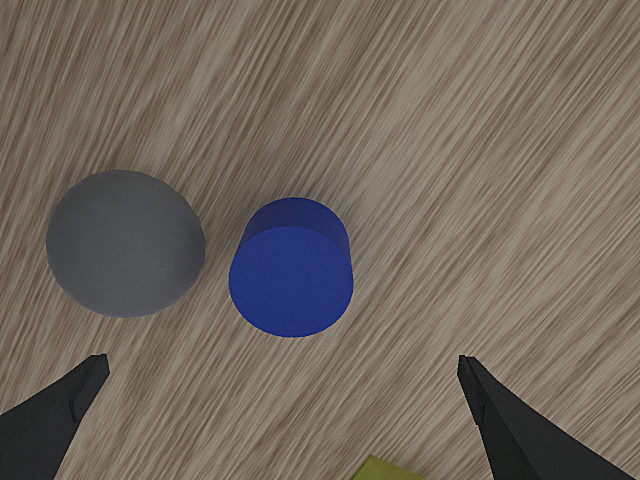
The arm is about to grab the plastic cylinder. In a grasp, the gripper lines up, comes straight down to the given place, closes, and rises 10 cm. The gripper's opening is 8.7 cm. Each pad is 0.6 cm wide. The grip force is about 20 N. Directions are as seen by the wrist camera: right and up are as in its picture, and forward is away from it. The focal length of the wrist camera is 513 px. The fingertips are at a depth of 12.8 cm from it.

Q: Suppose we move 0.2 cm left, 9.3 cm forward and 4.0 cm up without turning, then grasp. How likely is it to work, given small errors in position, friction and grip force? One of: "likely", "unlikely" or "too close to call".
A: unlikely
